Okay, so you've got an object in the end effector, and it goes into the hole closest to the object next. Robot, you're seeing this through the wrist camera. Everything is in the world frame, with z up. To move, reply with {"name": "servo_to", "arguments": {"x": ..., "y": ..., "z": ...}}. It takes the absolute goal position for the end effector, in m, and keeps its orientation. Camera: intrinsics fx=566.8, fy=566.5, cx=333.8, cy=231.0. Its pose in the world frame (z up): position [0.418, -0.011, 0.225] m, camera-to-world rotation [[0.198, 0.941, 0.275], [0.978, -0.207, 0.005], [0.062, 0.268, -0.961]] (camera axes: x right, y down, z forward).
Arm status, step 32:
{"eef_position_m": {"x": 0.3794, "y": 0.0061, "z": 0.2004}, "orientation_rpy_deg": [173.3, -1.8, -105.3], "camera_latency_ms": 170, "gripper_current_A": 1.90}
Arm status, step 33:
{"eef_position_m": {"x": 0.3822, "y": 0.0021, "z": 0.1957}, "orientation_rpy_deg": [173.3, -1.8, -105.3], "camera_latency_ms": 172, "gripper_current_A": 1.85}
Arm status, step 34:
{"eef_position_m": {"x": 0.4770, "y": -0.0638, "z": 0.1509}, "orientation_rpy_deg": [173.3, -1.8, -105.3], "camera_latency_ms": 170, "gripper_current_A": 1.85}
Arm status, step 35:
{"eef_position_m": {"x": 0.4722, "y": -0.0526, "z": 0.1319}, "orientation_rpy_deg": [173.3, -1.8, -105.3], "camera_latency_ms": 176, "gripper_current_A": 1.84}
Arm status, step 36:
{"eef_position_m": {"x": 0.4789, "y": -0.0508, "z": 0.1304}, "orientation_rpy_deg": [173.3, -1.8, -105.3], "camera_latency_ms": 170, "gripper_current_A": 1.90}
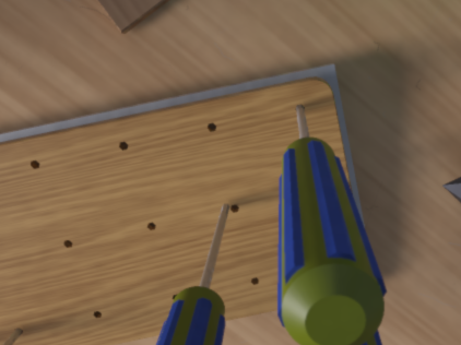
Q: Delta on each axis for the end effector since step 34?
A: {"x": 0.0019, "y": 0.0130, "z": -0.0205}
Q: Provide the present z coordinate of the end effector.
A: 0.1304 m
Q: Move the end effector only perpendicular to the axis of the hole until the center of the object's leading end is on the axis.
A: {"name": "servo_to", "arguments": {"x": 0.4809, "y": -0.0479, "z": 0.1302}}
